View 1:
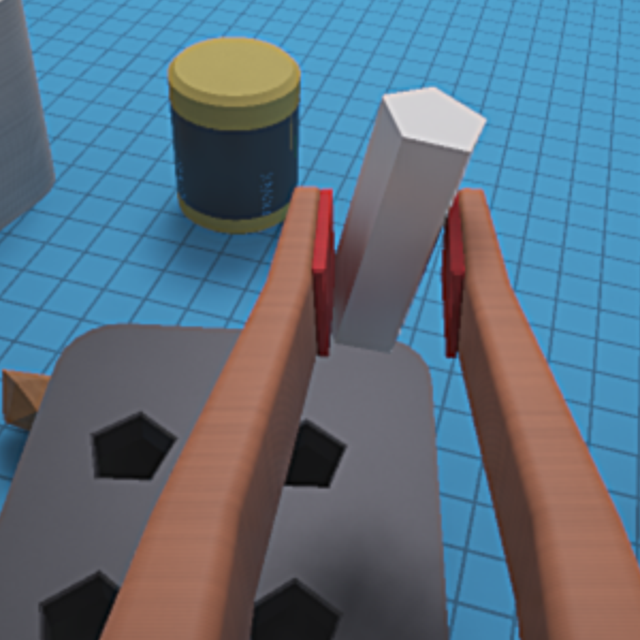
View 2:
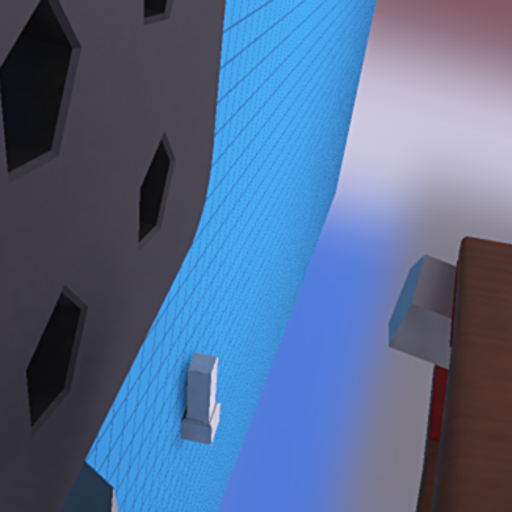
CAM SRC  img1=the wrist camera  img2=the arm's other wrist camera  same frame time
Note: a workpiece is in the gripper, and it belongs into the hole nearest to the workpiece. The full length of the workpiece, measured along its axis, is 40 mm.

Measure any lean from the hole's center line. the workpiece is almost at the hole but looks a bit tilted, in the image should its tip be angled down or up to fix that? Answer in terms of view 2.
its tip should be angled down.

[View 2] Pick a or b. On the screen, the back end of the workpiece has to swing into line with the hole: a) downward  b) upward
b

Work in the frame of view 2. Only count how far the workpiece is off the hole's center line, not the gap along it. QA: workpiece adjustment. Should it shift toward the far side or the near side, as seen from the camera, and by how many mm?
Near side, 6 mm

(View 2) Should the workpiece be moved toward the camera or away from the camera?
toward the camera

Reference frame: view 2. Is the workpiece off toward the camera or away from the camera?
away from the camera

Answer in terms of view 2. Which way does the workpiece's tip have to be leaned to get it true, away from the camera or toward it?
Away

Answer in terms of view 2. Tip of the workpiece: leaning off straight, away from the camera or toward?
Toward

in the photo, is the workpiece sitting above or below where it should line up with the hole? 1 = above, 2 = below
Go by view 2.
2

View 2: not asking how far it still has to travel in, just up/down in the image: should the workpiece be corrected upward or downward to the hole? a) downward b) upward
b
